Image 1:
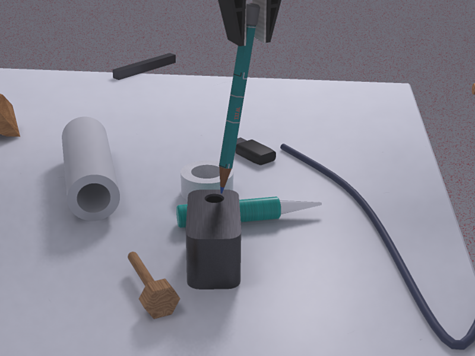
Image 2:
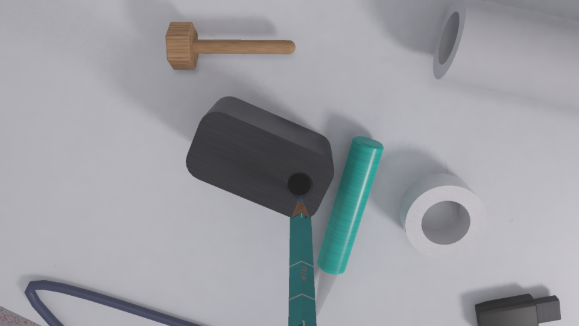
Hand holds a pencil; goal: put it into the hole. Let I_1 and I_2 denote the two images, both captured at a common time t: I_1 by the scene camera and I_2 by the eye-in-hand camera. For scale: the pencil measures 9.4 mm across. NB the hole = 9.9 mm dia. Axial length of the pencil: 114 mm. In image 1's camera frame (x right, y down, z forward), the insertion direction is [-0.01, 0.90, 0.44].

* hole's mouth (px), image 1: [214, 198]
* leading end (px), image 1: [221, 193]
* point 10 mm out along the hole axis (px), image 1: [214, 183]
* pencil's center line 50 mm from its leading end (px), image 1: [234, 114]
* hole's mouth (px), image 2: [298, 185]
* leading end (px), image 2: [300, 198]
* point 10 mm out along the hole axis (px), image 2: [298, 194]
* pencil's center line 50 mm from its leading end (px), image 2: [301, 280]
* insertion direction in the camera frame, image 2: [0.04, -0.31, 0.95]
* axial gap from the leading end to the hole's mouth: 2.1 mm
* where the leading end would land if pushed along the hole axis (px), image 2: [300, 196]
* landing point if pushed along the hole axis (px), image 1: [221, 196]
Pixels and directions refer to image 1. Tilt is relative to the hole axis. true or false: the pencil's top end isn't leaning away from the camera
false
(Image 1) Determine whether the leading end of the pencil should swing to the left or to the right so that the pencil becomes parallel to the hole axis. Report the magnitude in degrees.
right, 8.6°
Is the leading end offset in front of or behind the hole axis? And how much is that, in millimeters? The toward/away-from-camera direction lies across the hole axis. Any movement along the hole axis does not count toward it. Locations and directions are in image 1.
behind, 2.5 mm
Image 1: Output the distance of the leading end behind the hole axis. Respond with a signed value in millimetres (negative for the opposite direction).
+2.5
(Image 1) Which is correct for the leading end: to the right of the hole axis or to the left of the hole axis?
right
